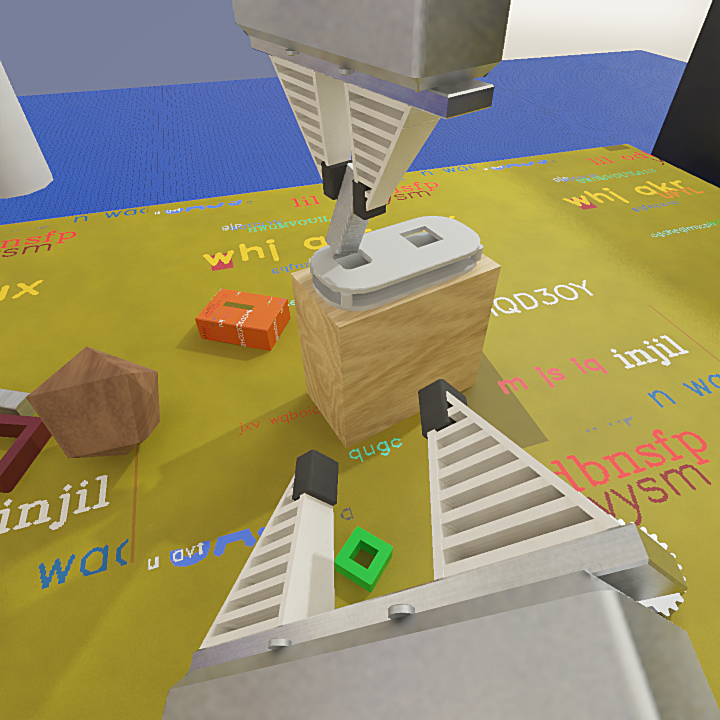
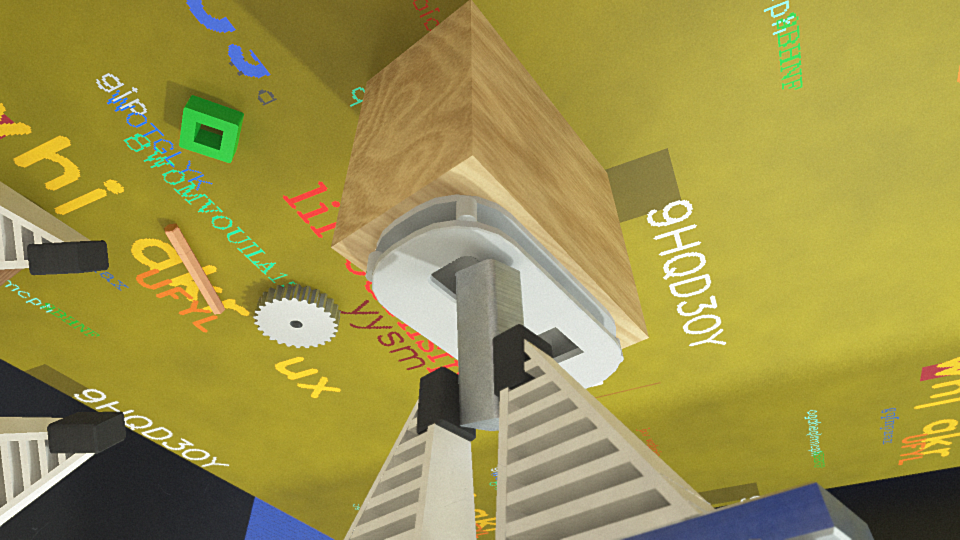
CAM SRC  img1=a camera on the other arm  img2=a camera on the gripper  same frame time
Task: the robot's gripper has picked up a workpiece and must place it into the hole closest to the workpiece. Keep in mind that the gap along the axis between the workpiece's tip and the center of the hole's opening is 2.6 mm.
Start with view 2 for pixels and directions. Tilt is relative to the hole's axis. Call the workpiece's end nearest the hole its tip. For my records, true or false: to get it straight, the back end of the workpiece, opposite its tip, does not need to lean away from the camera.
True
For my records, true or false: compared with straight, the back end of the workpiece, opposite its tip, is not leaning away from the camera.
False
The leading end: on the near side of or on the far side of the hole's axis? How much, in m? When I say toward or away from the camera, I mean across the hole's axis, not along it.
Near side, 0.0058 m
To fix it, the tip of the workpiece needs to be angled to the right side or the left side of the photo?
It needs to be angled to the right side.
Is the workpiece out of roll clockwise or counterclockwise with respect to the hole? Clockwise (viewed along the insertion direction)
Counterclockwise
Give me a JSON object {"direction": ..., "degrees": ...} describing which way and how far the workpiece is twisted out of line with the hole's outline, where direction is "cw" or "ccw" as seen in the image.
{"direction": "ccw", "degrees": 5}
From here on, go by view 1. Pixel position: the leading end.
(341, 246)
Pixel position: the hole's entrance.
(352, 258)
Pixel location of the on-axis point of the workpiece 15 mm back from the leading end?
(350, 216)
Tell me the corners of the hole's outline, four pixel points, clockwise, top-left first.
(331, 255), (357, 247), (373, 261), (346, 269)
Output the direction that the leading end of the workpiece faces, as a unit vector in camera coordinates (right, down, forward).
[-0.32, 0.69, 0.65]
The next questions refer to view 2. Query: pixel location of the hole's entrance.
(464, 281)
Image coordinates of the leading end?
(488, 273)
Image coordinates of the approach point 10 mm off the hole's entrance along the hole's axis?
(464, 312)
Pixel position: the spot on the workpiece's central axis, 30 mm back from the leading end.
(494, 396)
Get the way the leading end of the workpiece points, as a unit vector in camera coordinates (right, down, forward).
[-0.04, -0.91, 0.41]
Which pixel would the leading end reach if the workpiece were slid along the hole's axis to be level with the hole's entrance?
(487, 265)
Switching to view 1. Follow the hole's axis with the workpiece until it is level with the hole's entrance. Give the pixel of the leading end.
(341, 251)
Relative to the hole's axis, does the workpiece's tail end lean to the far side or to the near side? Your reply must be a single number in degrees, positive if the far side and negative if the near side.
-1
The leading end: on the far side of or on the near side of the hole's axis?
Far side
